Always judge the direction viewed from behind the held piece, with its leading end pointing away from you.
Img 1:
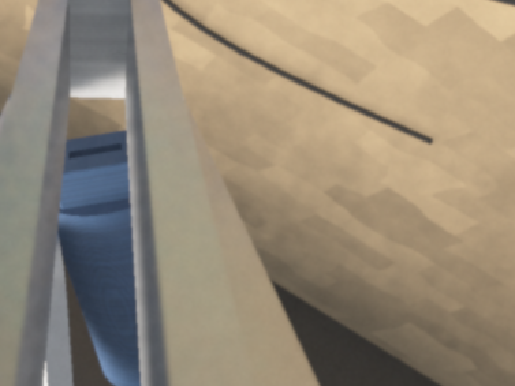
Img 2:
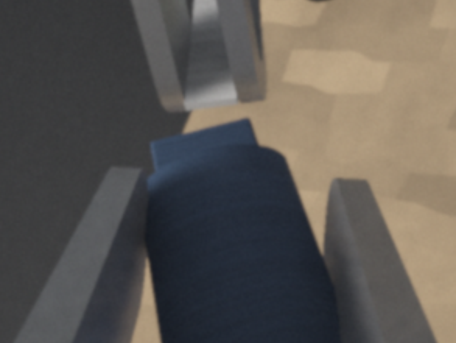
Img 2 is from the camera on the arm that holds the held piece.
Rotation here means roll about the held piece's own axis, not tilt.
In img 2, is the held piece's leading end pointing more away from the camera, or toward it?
away

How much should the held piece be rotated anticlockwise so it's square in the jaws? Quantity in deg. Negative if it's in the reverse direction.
-11
